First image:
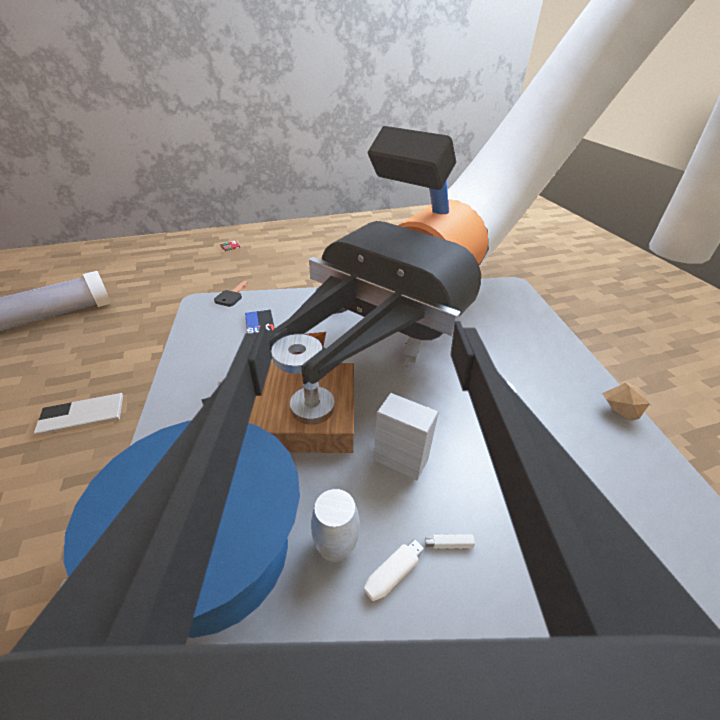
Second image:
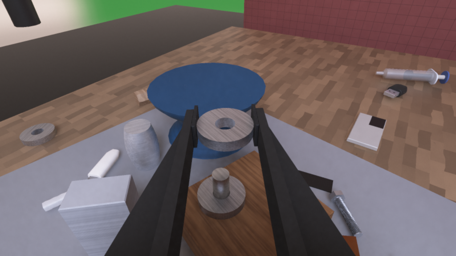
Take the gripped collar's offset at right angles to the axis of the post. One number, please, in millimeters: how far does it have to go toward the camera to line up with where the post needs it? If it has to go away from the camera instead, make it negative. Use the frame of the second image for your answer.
+6 mm
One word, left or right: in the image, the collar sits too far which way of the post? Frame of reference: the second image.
right
